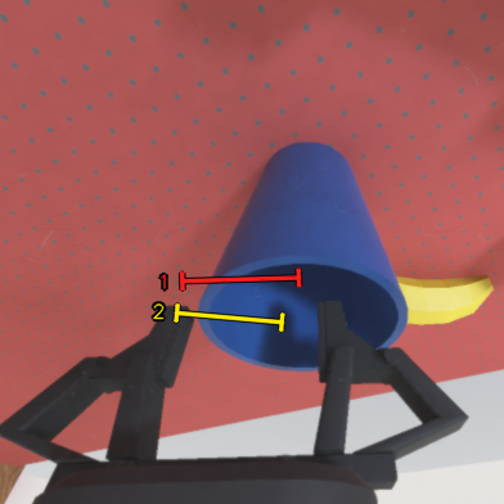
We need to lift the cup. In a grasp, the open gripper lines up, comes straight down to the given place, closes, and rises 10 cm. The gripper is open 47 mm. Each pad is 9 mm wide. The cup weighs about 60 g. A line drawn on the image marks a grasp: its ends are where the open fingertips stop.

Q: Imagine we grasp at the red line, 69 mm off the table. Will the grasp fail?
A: No
